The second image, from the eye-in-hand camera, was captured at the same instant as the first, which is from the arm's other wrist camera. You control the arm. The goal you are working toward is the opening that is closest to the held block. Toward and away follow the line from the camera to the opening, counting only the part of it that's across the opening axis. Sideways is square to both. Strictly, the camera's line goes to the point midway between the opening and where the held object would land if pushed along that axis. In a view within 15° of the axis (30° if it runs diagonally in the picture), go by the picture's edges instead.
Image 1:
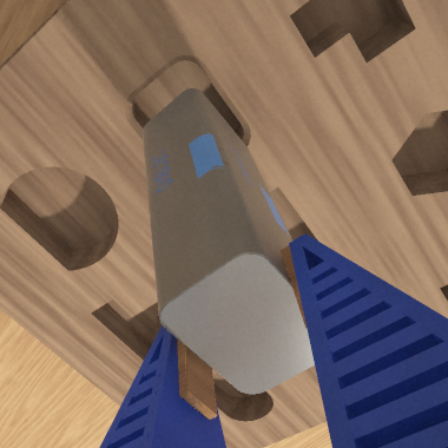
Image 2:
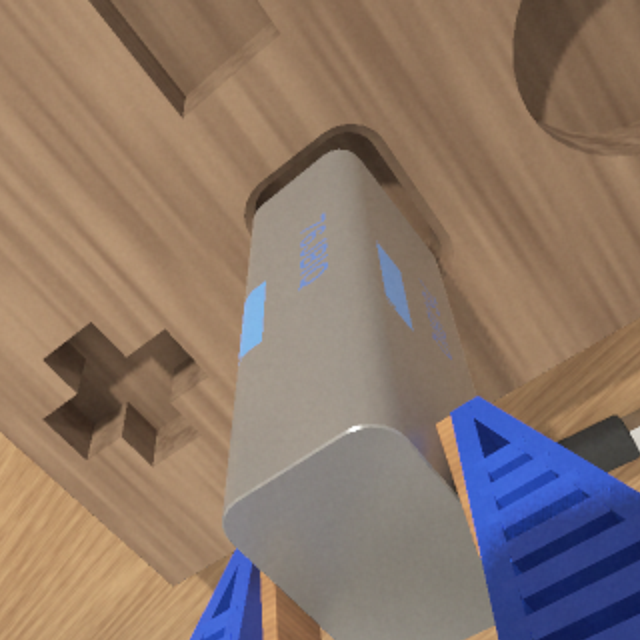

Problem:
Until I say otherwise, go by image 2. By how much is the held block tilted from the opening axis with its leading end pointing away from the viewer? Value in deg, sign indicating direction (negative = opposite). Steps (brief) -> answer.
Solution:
Leading end at (345, 245)
50 mm back along its center line: (360, 387)
If it were straight, that would be at (382, 388)
The difference has a component of 6.5 px toward the viewer
At about 6.06 px/mm, that's 6.5 / 6.06 = 1.1 mm
Its rear end leans asin(1.1 / 50) = 1° that way, so its leading end points away from the viewer
Answer: +1

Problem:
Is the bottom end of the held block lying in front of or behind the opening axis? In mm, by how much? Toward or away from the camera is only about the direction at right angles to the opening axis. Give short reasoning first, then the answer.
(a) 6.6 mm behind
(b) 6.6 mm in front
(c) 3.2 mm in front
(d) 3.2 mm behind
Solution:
Image 2: leading end at (345, 245), opening at (349, 236)
Image 1: leading end at (196, 144), opening at (188, 124)
Let g be the gap along the axis, d the offset away from image 2's camera, and s the offset to the right in image 2
s ≈ -1.2 mm
In image 2 it looks 1.3 mm out along the axis: 0.4 g + 0.92 d + 0.01 s = 1.3
In image 1 it looks 6.5 mm out along the axis: 0.36 g - 0.92 d + 0.16 s = 6.5
Solving: g = 10.5 mm, d = -3.2 mm
Answer: c

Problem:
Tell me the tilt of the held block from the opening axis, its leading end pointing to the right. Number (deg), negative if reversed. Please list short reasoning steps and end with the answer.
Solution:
Leading end at (345, 245)
50 mm back along its center line: (360, 387)
If it were straight, that would be at (382, 388)
The difference has a component of 20.7 px to the left
At about 7.4 px/mm, that's 20.7 / 7.4 = 2.8 mm
Its rear end leans asin(2.8 / 50) = 3° that way, so its leading end points to the right
Answer: +3

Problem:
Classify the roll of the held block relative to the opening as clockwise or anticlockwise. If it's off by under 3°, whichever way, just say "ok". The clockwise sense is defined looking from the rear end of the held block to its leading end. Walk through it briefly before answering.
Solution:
Across its leading end, its midline runs from (296, 282) to (397, 207)
Matched to the opening, that would run from (295, 280) to (398, 209)
So it's rolled about 2° anticlockwise
Answer: ok

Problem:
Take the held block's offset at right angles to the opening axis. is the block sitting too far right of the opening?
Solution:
no

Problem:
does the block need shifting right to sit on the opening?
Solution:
yes
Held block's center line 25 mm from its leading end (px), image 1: (207, 180)
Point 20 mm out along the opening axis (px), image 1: (191, 148)
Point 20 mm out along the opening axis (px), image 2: (361, 280)
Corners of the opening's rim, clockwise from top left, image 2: (242, 209), (356, 120), (455, 263), (344, 336)
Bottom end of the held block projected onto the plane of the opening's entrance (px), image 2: (339, 224)
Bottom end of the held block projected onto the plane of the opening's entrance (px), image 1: (194, 131)

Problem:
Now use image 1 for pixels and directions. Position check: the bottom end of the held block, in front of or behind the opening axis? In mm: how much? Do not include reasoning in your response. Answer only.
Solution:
2.9 mm behind

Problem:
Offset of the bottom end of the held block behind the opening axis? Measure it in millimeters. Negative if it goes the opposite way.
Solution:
+2.9
